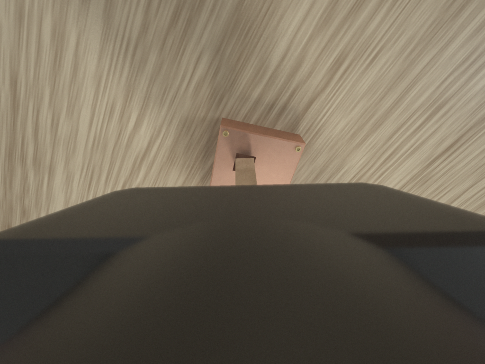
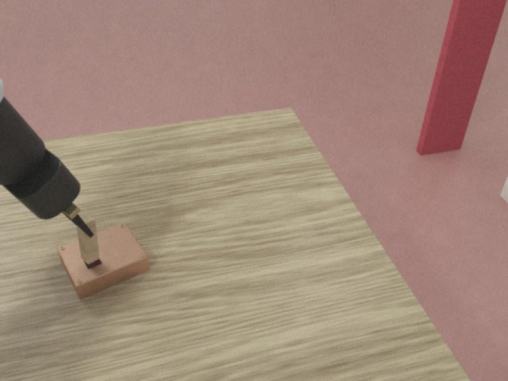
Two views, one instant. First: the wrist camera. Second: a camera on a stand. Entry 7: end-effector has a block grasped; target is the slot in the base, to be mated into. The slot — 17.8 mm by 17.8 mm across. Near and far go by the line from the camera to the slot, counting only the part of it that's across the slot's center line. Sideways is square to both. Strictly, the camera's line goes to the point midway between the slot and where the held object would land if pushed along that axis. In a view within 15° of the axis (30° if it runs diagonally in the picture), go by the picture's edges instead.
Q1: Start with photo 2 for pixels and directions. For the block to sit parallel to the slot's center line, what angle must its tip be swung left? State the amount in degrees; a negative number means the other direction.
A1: -5
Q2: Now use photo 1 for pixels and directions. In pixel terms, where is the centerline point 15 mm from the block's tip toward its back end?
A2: [245, 175]
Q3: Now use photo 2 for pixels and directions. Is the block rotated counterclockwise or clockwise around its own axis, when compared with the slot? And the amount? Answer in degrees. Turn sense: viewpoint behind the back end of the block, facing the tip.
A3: Counterclockwise, 14°
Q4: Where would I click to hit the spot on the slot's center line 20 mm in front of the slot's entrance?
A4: [89, 250]
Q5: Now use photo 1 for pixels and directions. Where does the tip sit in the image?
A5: [244, 165]
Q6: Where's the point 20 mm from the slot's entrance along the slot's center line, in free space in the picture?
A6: [244, 174]
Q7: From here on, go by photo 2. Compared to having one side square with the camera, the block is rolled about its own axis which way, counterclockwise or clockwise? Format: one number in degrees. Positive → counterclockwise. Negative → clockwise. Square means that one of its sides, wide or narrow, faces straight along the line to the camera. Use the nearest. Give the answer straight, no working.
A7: +29
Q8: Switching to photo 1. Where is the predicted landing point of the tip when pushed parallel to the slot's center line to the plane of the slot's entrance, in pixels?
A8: [244, 162]
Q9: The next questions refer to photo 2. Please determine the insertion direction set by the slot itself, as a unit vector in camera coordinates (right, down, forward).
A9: [-0.01, 0.78, 0.63]
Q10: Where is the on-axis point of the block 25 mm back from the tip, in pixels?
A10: [88, 242]
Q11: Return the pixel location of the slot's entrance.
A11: [92, 261]
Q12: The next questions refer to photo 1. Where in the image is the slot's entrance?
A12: [244, 163]
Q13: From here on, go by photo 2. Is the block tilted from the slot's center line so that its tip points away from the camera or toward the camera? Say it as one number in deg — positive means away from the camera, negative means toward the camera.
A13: -3
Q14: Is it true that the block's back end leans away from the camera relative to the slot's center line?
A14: Yes
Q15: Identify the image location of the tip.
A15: [90, 258]
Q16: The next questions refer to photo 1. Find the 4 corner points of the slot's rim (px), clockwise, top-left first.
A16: [236, 152], [256, 156], [251, 174], [232, 170]
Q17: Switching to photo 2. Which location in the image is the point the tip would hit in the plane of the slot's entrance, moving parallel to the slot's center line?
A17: [91, 262]
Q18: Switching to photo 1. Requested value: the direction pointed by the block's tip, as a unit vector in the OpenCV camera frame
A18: [-0.02, -0.61, 0.80]
